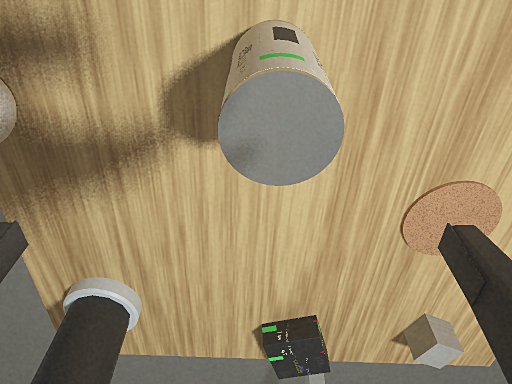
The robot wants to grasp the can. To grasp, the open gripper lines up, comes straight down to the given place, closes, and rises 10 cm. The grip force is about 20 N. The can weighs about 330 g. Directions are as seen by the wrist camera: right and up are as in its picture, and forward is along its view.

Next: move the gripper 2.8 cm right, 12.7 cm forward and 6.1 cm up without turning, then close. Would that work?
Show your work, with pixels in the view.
Open fingertips: [204, 106] and [380, 107]
Their height above the table: 8.8 cm
Way in: clear.
The fingers overlap it by 3.4 cm from their tips.
Width at the pads: 6.5 cm
Once gripped, the pads press on it head-on.
Weight: about 330 g
Center of mass: [276, 92], 0.1 cm horizontally from the middle of where it's gripped
The pads can hold that.
Answer: Yes
